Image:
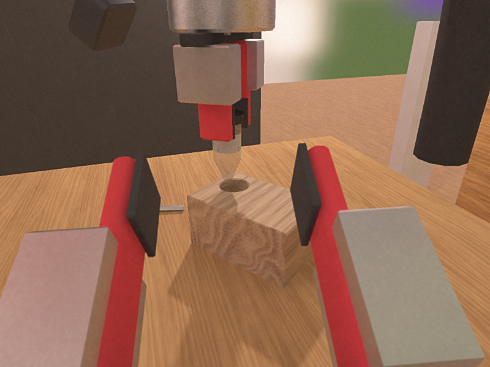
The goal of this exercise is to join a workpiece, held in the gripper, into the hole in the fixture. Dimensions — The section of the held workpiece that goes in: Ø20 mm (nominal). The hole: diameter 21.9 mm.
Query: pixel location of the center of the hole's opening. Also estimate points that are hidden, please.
(234, 184)
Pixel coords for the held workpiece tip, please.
(227, 180)
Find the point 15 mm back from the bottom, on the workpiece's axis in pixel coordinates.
(227, 161)
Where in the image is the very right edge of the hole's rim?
(248, 184)
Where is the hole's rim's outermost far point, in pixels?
(233, 178)
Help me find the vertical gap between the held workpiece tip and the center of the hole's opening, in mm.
4.5
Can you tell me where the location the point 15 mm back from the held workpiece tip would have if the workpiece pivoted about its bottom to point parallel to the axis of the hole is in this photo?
(227, 162)
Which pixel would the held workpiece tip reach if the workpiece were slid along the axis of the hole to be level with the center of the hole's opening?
(227, 186)
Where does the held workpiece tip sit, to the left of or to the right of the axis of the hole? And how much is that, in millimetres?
4.6 mm left
